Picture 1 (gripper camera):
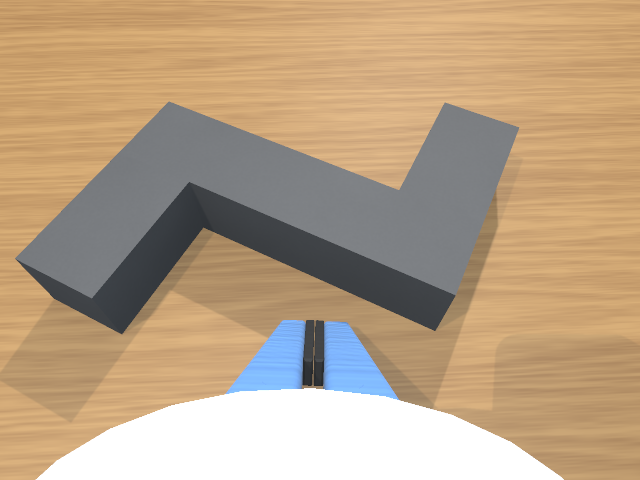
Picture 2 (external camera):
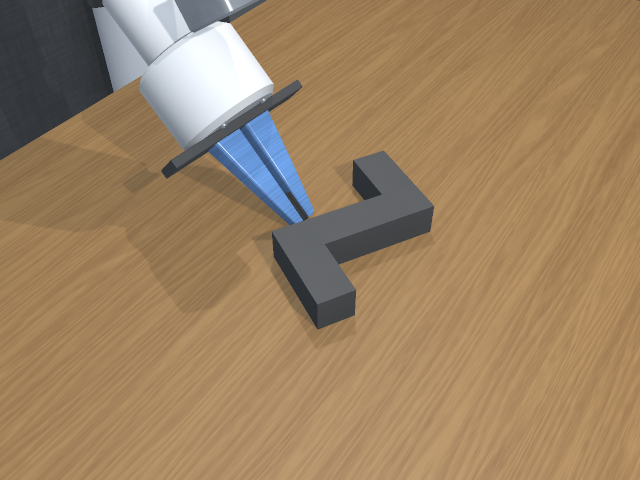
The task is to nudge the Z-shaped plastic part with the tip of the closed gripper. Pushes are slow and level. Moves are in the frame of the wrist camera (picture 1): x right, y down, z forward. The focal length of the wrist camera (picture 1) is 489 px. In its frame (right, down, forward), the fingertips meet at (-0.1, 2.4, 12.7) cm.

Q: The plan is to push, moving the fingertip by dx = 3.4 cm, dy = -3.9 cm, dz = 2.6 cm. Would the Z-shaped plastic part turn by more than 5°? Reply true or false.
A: true
